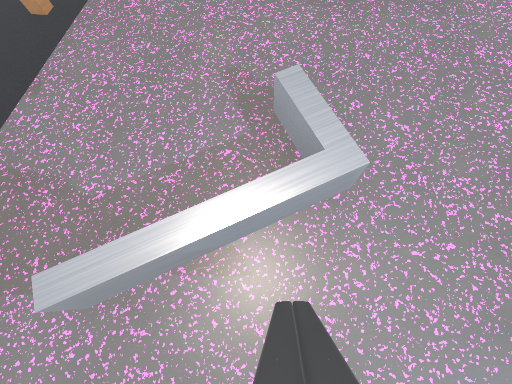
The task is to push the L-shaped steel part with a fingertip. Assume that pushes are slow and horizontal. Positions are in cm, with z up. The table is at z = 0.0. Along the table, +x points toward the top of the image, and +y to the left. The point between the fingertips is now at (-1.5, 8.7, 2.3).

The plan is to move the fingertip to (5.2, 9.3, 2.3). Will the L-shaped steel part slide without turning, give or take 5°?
No.
